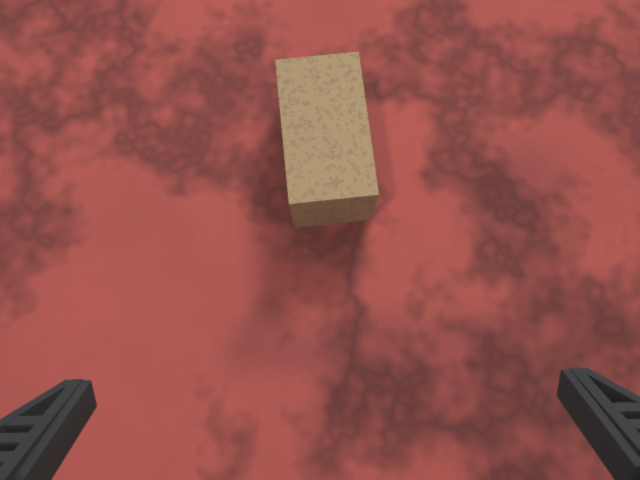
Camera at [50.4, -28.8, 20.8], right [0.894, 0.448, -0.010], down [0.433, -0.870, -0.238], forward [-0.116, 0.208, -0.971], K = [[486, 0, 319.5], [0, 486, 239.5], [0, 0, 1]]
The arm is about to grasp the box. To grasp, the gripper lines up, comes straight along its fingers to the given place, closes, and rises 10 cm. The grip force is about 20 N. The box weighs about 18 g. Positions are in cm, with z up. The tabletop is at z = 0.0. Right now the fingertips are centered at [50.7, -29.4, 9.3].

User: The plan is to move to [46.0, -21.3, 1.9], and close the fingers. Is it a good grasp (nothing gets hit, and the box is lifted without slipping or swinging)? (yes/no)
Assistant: yes
